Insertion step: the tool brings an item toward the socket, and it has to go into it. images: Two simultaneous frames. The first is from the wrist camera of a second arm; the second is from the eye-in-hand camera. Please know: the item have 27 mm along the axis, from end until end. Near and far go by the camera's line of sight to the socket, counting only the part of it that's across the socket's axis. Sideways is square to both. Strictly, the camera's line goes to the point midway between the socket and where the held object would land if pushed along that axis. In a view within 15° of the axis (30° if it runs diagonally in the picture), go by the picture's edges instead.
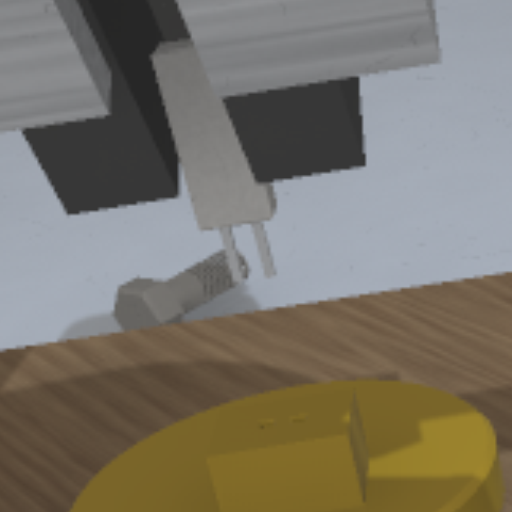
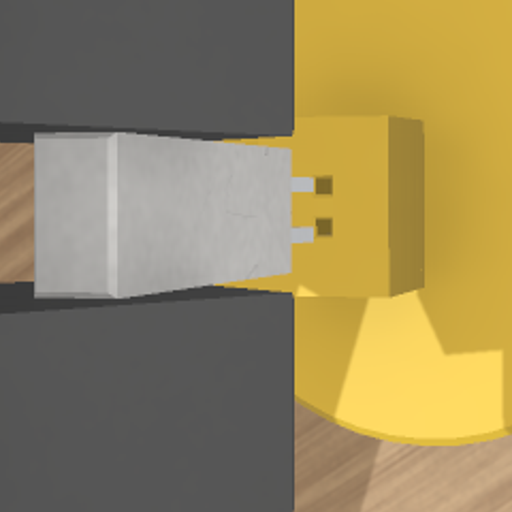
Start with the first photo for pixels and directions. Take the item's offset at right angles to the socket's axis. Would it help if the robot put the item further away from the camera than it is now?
No

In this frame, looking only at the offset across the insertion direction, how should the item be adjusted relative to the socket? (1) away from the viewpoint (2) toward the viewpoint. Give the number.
2

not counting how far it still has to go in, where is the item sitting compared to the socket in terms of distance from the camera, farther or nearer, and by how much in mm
farther, 5.5 mm

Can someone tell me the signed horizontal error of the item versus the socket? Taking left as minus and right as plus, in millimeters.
+0.8 mm

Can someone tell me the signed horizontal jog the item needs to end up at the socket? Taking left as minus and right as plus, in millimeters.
-0.8 mm

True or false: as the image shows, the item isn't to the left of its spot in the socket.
True
